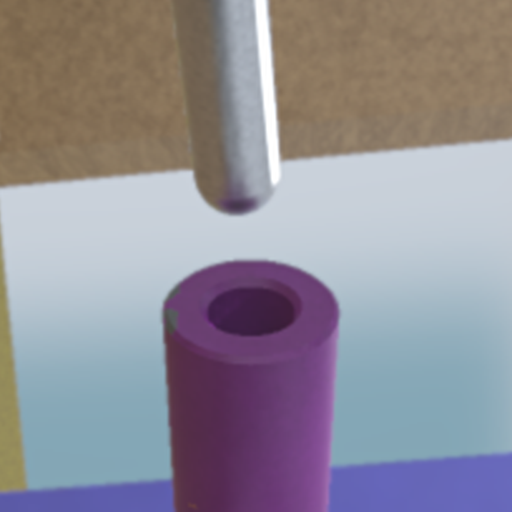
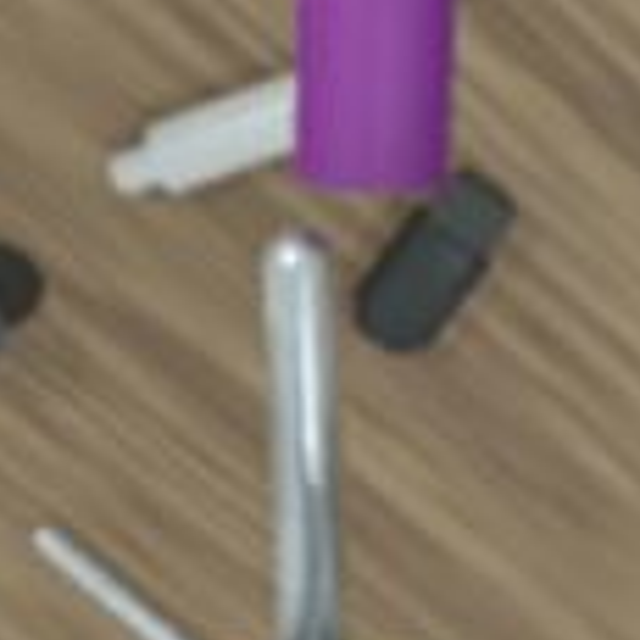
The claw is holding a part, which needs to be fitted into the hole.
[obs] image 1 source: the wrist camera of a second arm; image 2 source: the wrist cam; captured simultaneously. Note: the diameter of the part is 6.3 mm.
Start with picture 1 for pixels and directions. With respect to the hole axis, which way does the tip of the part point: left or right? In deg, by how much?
5° right
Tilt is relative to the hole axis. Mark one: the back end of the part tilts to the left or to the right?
left
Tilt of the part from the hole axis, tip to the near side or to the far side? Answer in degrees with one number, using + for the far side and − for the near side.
3
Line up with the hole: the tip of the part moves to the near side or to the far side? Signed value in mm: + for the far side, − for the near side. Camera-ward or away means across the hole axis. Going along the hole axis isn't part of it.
-6
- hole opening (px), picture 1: (250, 305)
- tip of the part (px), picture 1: (240, 207)
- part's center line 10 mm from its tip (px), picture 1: (227, 79)
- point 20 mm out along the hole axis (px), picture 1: (250, 30)
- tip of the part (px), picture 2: (298, 227)
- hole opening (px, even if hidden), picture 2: (371, 179)
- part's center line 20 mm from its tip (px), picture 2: (307, 451)
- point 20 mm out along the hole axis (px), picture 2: (362, 413)
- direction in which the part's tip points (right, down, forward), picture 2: [-0.02, -0.97, -0.24]
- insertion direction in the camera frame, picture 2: [0.04, -0.99, -0.16]
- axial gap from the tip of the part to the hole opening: 4 mm
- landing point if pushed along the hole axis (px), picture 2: (300, 174)
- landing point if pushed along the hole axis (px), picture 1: (240, 260)
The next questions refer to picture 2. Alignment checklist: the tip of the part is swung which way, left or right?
left
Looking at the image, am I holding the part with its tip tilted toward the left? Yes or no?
Yes
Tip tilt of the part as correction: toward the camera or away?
As correction, the tip should be tilted 4° away from the camera.
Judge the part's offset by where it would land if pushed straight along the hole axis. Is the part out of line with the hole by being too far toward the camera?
No
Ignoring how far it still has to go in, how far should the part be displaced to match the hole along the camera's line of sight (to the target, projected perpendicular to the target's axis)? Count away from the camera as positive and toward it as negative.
-1 mm
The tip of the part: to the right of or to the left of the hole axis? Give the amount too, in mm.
6 mm left
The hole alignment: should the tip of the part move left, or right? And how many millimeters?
6 mm right
